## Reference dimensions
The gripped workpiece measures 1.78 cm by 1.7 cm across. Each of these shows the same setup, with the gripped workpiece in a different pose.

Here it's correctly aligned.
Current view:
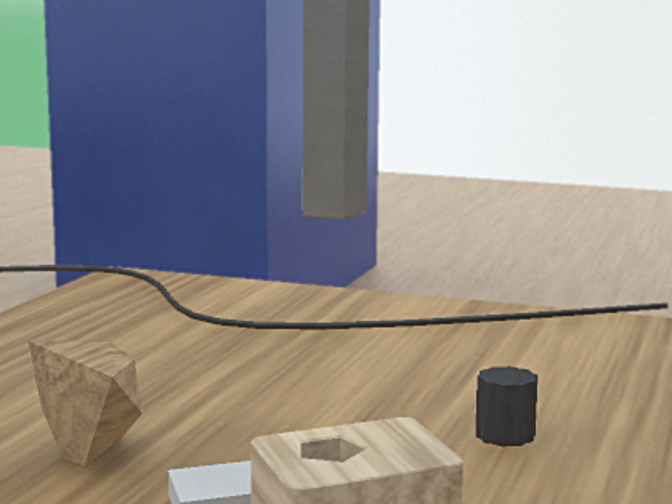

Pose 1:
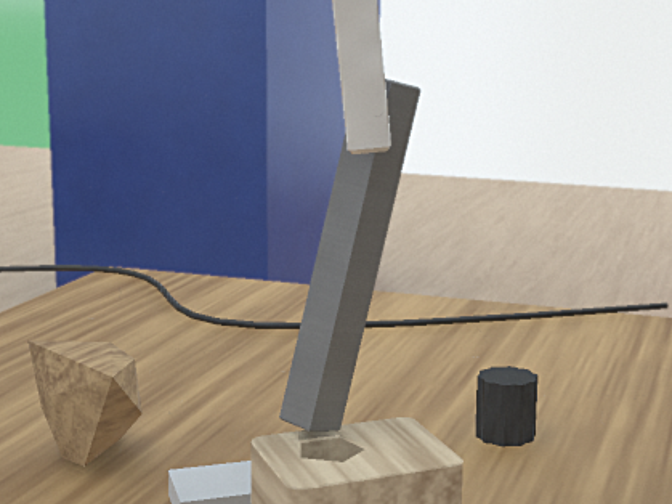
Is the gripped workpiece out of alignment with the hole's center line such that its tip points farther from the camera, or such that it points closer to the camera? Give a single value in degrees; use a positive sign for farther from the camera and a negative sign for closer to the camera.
-5

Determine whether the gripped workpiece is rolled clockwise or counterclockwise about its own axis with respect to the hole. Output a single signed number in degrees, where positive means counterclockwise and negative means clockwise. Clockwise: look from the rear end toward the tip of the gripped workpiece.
-20

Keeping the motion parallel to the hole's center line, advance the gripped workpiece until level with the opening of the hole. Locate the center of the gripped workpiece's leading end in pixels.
[309, 429]

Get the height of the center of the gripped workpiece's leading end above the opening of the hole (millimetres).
1.8 mm

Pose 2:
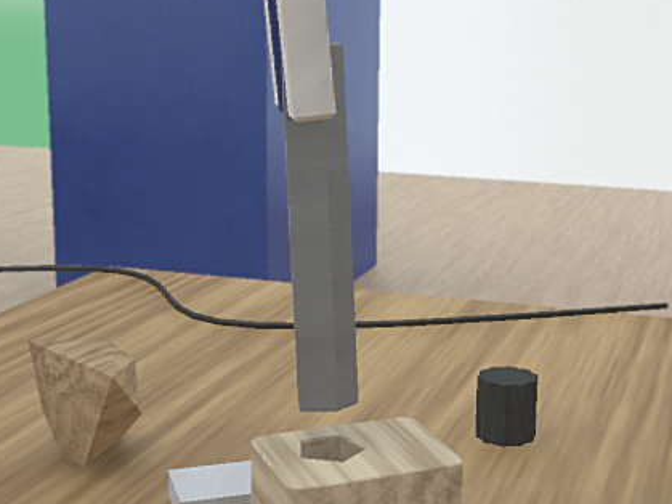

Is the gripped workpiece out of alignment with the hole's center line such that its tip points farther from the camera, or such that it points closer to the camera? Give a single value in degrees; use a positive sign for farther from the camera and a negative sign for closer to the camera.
-7

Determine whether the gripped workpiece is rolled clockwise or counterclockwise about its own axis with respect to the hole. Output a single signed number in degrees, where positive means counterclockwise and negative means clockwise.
2

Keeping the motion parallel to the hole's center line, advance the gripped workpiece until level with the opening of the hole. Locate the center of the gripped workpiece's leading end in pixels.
[325, 438]

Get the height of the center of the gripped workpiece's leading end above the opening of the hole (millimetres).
9.6 mm

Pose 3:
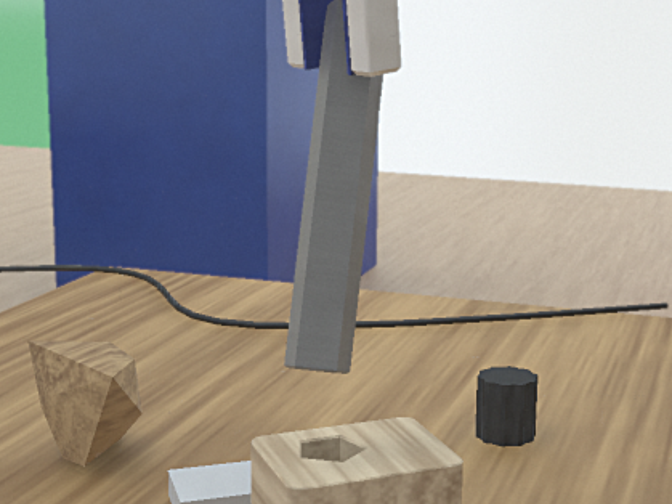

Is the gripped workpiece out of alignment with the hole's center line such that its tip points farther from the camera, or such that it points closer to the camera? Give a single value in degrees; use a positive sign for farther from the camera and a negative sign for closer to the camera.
-18

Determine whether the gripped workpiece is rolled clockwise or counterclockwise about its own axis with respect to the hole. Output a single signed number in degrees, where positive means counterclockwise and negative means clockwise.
14

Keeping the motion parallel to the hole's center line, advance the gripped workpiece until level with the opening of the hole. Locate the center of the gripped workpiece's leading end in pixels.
[316, 457]

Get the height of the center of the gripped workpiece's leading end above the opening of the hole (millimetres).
24.8 mm

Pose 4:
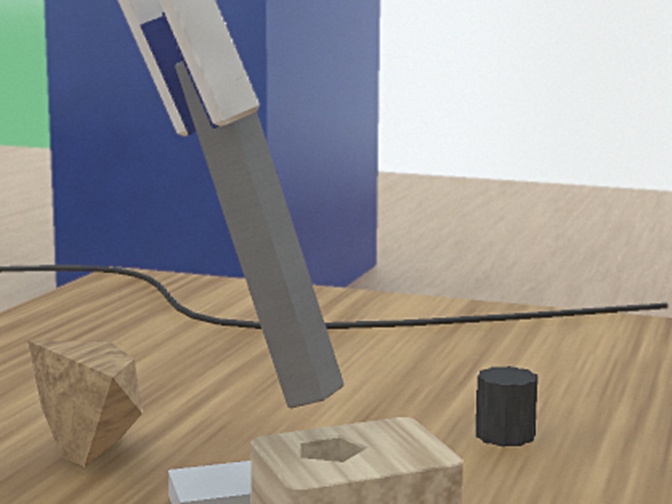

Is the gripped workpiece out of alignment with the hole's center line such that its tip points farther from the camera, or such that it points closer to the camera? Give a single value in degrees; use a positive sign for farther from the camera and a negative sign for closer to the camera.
-5

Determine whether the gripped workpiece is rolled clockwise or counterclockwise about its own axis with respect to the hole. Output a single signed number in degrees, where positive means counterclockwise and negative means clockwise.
1

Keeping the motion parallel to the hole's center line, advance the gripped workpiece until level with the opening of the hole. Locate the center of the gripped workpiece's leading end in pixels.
[313, 428]

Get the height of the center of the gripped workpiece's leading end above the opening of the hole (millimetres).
9.6 mm

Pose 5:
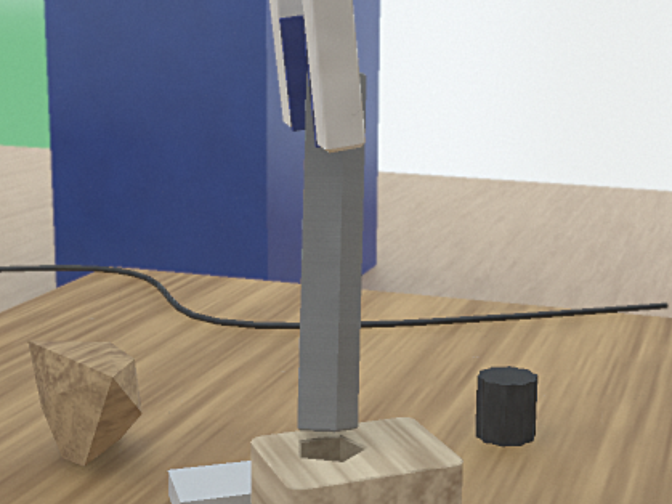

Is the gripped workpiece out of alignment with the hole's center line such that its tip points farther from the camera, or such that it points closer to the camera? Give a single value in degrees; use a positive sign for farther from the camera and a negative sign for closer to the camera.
-15

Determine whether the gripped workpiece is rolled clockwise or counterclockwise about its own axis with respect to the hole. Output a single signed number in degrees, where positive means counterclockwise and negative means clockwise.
0

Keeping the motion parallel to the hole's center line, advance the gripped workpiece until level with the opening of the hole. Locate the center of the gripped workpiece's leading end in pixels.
[324, 442]

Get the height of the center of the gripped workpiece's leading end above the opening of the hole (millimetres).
3.9 mm

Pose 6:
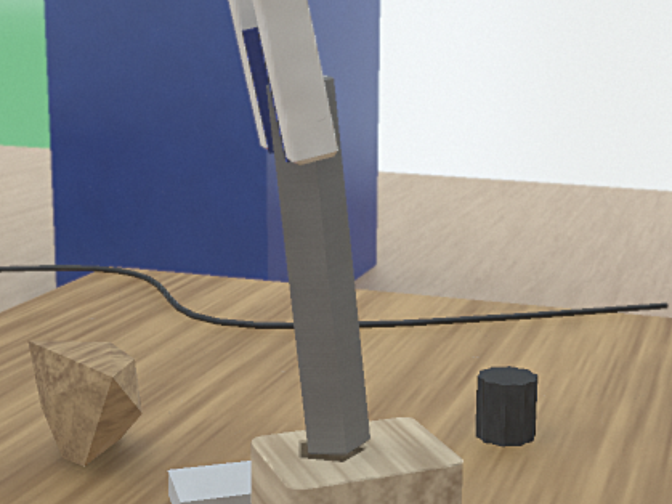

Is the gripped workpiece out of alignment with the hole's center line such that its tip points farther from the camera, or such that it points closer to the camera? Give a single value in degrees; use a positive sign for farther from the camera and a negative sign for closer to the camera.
1

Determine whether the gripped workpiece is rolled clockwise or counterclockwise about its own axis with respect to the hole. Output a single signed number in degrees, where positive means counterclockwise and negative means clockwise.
-3

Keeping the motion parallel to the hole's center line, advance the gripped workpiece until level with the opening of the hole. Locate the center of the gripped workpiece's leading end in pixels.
[336, 449]

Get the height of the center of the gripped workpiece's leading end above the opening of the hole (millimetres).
1.6 mm

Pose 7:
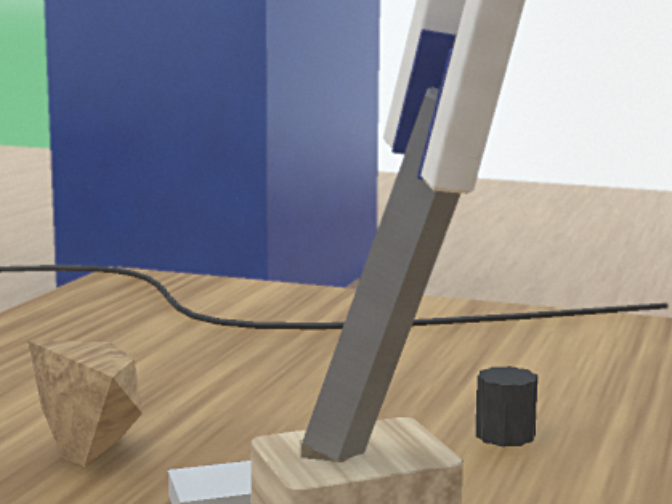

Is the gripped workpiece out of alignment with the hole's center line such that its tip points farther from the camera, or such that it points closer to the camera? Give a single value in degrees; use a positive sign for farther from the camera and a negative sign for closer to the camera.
7

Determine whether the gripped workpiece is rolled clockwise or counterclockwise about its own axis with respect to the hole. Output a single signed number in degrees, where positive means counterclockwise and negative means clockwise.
-9

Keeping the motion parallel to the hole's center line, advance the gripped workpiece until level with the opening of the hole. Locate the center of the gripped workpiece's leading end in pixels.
[330, 455]

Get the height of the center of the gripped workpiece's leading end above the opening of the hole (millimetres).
3.2 mm
